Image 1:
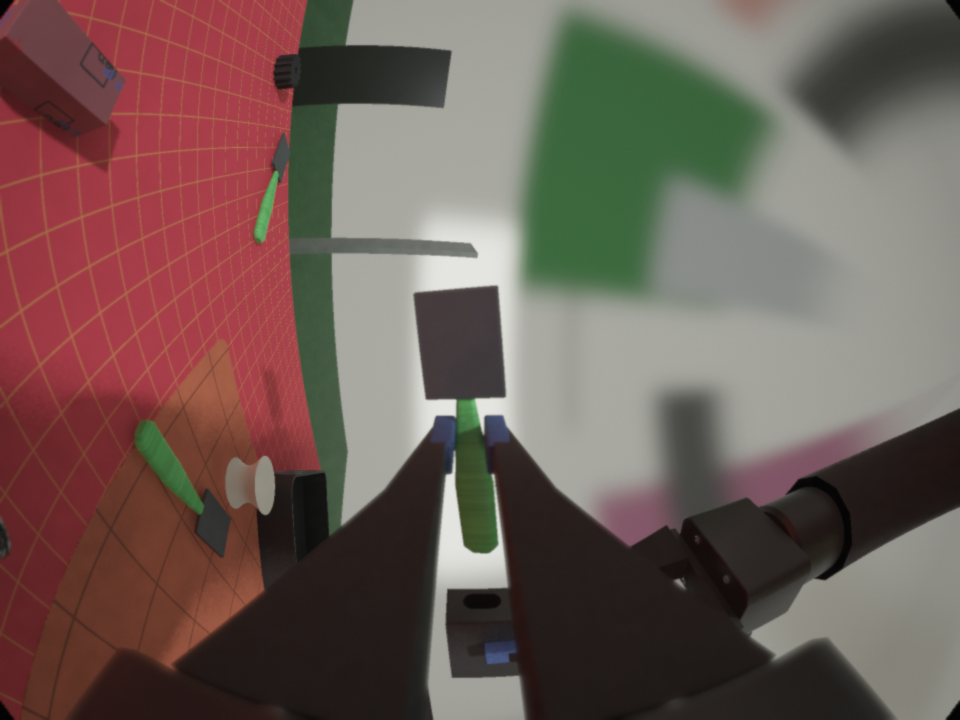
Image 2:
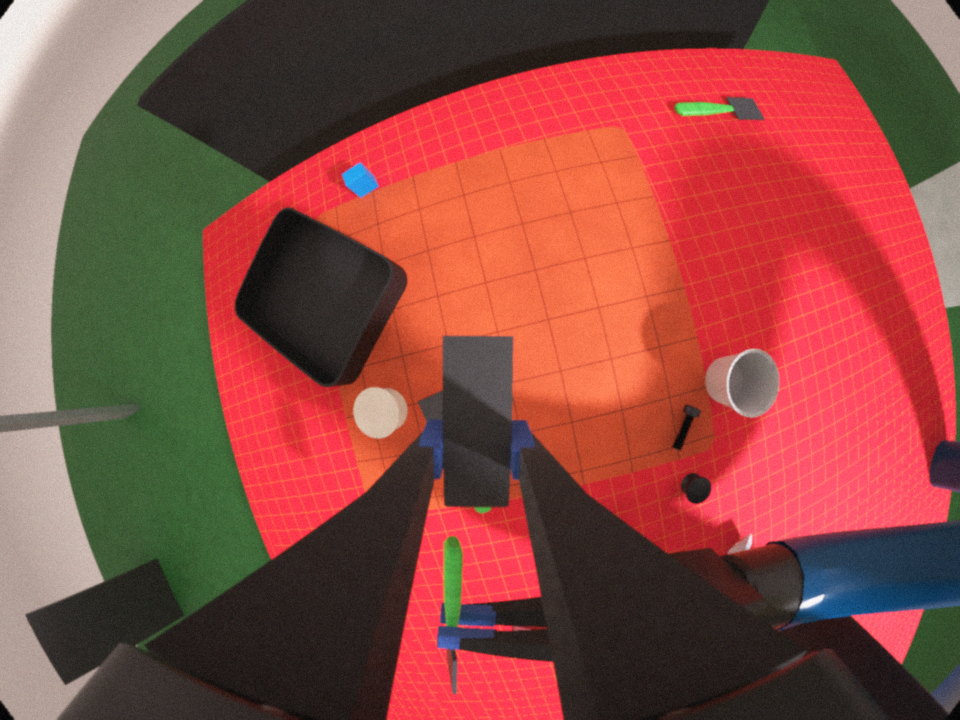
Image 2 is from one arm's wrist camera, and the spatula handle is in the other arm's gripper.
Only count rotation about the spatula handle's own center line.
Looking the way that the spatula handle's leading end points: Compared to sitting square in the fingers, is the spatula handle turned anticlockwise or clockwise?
Clockwise

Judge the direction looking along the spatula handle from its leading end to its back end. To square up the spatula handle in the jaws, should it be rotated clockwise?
Yes

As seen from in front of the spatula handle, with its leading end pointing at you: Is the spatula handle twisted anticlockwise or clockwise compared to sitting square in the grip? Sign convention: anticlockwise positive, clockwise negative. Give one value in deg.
10

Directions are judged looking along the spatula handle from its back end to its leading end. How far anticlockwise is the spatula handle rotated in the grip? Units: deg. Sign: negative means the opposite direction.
-10
